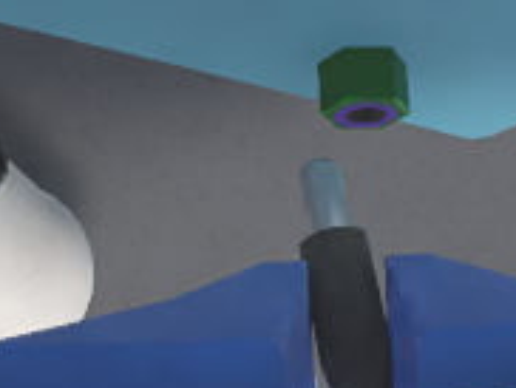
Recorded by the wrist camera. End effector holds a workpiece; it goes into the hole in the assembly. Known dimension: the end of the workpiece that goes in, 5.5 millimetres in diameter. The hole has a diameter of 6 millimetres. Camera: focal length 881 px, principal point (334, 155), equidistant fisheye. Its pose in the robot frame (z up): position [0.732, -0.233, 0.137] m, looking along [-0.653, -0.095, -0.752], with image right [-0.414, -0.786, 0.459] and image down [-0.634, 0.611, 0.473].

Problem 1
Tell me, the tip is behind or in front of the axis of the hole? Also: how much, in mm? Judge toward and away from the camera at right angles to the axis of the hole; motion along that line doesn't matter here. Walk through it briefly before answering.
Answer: Tip at (318, 165), hole at (365, 115)
Gap along the axis ≈ 9.1 mm
Pushed straight in, it lands at (315, 101)
Its miss has a component of 16.7 px toward the viewer
Scale that way ≈ 2.79 px/mm
Offset = 16.7 / 2.79 = 6.0 mm
Answer: In front, 6.0 mm
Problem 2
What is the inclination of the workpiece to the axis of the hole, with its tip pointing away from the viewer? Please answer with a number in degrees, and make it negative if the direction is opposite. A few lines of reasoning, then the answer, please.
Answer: If it were straight, the workpiece would be seen about 71° from end-on
It's seen about 62° from end-on
Its rear end leans 71 - 62 = 9° toward the viewer, so its tip points away from the viewer
Answer: +9
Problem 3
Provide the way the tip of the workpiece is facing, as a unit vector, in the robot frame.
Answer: [0.31, -0.43, -0.85]
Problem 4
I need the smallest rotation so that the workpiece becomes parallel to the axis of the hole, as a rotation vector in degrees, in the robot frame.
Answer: [-10, -7, 0]
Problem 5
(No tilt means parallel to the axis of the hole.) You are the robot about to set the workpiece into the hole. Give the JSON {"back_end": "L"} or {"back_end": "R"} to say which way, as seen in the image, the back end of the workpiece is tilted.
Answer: {"back_end": "R"}
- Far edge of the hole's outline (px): (365, 123)
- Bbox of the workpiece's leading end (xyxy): [303, 158, 332, 173]
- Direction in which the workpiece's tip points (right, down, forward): [-0.18, -0.86, 0.48]
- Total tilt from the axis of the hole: 12 deg
